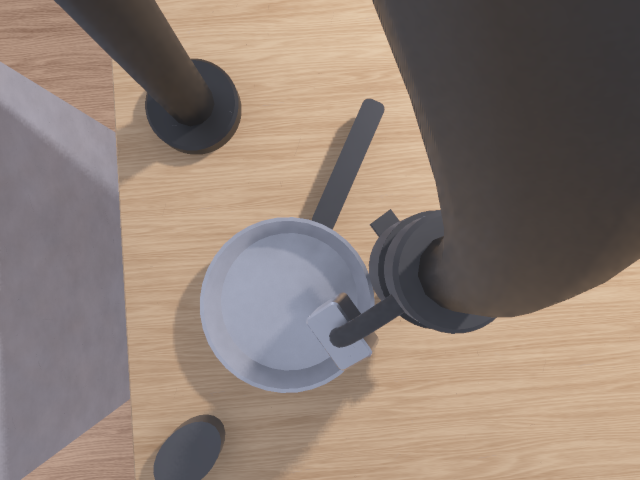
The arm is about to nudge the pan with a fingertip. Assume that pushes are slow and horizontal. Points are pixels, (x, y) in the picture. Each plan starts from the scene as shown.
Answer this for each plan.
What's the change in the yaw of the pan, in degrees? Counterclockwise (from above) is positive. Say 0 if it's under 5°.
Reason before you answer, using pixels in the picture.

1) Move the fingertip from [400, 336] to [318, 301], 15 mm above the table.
Center of mass: [293, 292]
Looking along the push, its line passes 2 mm right of the center of mass.
That leaves almost no lever to turn it.
Answer: 0

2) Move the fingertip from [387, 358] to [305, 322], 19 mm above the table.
Center of mass: [293, 292]
Looking along the push, its line passes 20 mm left of the center of mass.
Pushing on the left turns it clockwise.
Answer: -14

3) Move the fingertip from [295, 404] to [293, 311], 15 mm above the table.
Center of mass: [293, 292]
The line of the push goes through the center of mass.
That leaves almost no lever to turn it.
Answer: 0

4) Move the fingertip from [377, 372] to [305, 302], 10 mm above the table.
Center of mass: [293, 292]
The line of the push goes through the center of mass.
That leaves almost no lever to turn it.
Answer: 0

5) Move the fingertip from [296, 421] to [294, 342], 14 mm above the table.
Center of mass: [293, 292]
The line of the push goes through the center of mass.
That leaves almost no lever to turn it.
Answer: 0

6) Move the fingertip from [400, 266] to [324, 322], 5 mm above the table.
Center of mass: [293, 292]
Looking along the push, its line passes 42 mm left of the center of mass.
Pushing on the left turns it clockwise.
Answer: -23

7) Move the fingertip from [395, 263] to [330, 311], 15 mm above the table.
Center of mass: [293, 292]
Looking along the push, its line passes 36 mm left of the center of mass.
Pushing on the left turns it clockwise.
Answer: -16

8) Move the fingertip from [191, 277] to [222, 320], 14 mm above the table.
Center of mass: [293, 292]
Looking along the push, its line passes 70 mm right of the center of mass.
Pushing on the right turns it counterclockwise.
Answer: 21
